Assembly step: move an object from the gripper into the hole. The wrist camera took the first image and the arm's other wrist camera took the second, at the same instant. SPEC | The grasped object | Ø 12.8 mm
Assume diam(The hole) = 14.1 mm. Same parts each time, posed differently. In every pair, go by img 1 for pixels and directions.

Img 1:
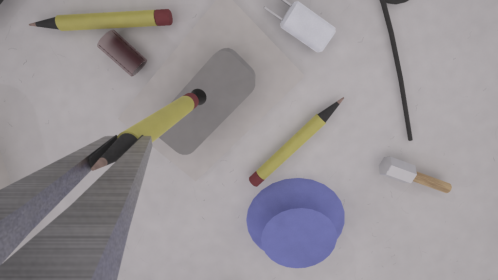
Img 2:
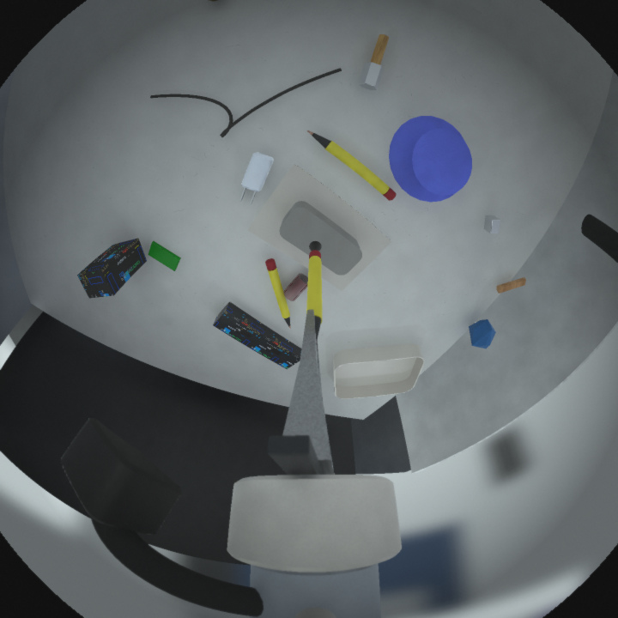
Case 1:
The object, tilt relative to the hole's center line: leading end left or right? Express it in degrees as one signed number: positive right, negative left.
6

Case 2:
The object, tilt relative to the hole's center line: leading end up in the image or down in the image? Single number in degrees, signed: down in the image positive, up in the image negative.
2

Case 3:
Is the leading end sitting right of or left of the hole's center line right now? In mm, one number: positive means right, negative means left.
-2.7

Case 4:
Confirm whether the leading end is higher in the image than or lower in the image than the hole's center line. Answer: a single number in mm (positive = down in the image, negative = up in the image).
-0.7
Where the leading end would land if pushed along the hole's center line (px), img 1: (194, 96)
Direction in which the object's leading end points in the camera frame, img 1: [0.12, -0.34, 0.93]

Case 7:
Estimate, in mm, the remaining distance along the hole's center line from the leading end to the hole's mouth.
Hard to tell at this size: about 0 to 24 mm. A closer look would help.

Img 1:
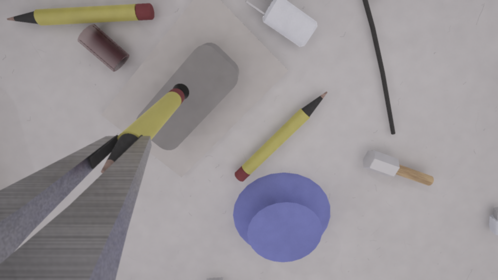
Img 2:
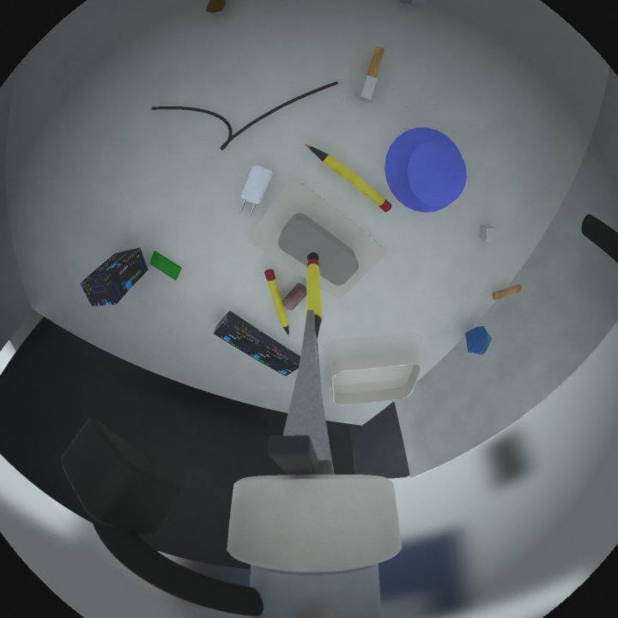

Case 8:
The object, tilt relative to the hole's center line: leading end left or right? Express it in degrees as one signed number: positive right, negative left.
0

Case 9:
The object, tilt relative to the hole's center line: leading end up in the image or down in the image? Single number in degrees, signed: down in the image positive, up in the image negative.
0

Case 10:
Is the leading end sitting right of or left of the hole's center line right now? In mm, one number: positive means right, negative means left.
0.0

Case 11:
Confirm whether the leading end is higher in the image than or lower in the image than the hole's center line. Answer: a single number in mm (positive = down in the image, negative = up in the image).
0.0
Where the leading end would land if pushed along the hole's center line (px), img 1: (180, 91)
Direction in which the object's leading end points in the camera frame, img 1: [0.00, -0.38, 0.93]

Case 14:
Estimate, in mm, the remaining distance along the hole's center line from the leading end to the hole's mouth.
Hard to tell at this size: about 0 to 24 mm. A closer look would help.

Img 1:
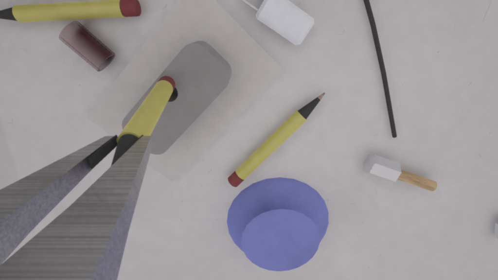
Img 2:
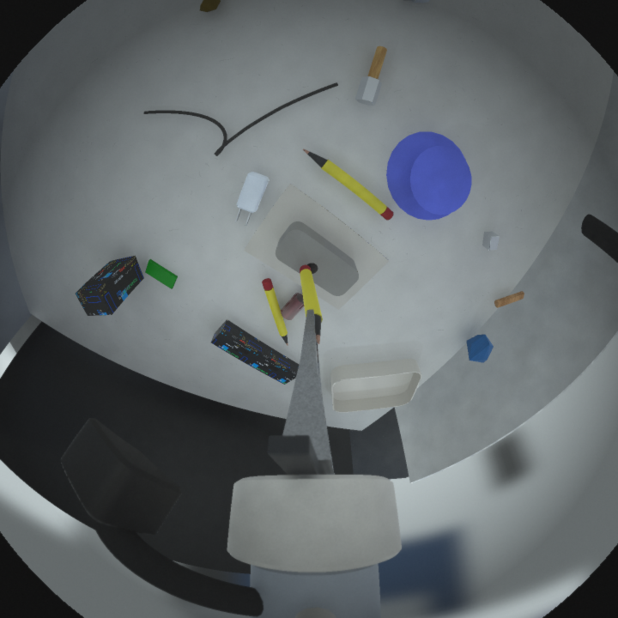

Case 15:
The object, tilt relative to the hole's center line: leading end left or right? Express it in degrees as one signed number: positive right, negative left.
-4

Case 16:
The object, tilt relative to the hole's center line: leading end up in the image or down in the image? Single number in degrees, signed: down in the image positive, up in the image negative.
-6

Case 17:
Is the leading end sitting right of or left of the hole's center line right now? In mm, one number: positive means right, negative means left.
-0.3

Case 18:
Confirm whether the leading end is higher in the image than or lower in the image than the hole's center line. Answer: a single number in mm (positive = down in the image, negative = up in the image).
-7.5
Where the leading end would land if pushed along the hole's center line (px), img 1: (167, 83)
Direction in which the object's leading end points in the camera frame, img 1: [-0.07, -0.47, 0.88]
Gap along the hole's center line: 0.8 mm

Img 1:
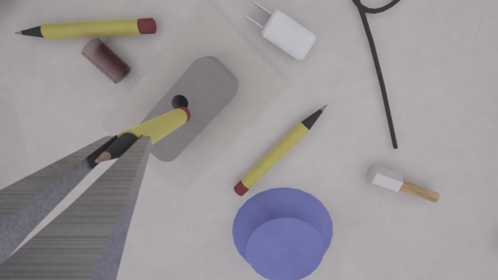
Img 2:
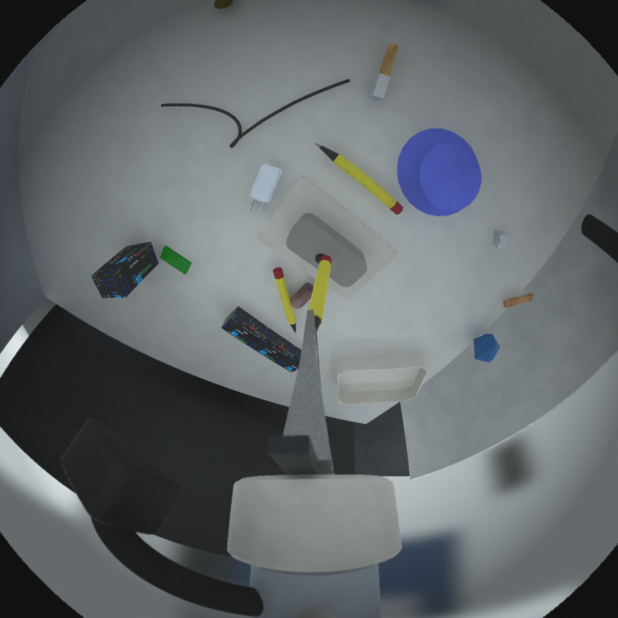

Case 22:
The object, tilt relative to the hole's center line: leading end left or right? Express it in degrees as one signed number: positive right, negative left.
1

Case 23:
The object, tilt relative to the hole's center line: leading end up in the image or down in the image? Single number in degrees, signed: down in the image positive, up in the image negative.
5

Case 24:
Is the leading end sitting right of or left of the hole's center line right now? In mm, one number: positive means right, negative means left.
5.5

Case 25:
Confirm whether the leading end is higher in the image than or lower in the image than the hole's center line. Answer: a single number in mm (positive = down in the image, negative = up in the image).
6.7
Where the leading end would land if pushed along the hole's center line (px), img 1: (186, 111)
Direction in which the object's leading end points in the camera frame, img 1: [0.05, -0.23, 0.97]

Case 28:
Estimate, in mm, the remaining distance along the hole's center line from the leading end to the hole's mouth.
Hard to tell at this size: about 0 to 22 mm. A closer look would help.
